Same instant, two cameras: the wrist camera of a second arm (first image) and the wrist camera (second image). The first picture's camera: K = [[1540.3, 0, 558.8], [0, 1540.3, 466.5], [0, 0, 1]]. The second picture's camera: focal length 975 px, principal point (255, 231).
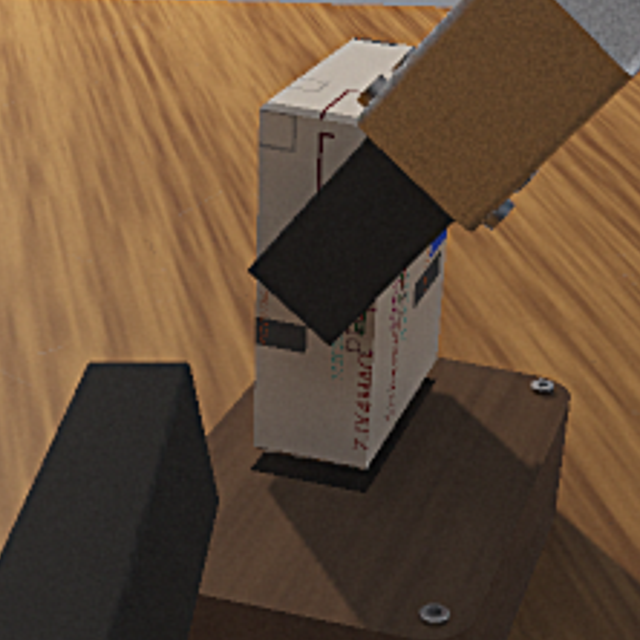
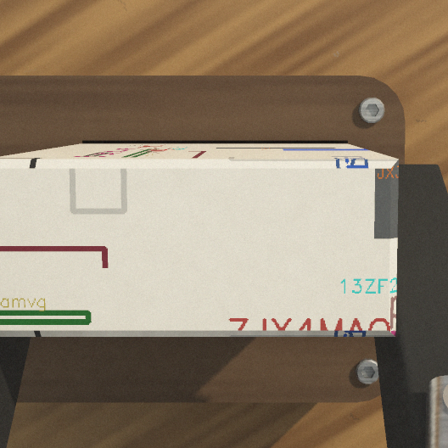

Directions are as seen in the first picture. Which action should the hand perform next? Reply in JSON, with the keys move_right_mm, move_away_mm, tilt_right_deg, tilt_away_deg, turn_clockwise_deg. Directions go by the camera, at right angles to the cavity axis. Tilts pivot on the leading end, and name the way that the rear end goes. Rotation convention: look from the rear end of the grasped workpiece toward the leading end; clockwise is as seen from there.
{"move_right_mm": -0.1, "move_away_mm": 0.0, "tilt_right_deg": 0, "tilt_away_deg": 0, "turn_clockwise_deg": 0}
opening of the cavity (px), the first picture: (349, 421)
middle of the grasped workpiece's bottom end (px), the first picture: (351, 404)
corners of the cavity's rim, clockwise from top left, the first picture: (335, 360), (436, 379), (365, 493), (249, 470)
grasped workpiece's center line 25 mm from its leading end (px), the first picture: (358, 265)
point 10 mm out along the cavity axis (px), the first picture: (352, 368)
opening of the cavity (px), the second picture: (215, 199)
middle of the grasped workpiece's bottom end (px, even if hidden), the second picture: (214, 202)
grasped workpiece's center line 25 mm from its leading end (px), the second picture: (206, 218)
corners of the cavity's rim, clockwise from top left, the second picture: (82, 140), (347, 140), (346, 257), (84, 257)
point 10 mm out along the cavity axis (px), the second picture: (212, 205)
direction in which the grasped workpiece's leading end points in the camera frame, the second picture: [0.00, -0.12, 0.99]
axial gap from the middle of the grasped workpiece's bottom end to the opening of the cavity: 0.34 cm
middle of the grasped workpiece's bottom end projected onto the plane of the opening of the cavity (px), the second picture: (215, 200)
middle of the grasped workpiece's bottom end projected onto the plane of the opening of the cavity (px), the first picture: (350, 422)
